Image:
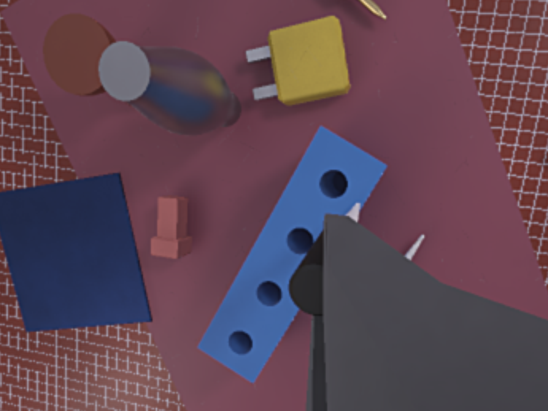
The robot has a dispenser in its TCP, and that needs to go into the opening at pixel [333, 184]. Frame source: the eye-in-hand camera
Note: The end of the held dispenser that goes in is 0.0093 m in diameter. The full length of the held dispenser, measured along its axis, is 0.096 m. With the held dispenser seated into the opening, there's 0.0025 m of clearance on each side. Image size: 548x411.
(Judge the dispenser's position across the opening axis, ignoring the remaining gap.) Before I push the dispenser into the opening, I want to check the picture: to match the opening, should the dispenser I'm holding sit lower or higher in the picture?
higher

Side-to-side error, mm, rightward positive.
12.5 mm

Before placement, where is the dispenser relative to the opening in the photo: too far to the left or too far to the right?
It's too far to the right.

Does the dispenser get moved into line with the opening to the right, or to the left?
left

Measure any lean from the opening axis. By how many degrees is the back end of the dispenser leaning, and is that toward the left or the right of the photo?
3°, toward the left.

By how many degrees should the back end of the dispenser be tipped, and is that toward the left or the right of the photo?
3°, toward the right.

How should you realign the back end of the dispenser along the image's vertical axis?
Tilt it up

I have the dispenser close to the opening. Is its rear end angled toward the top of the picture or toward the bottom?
Bottom

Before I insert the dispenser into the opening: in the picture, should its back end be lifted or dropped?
Lifted
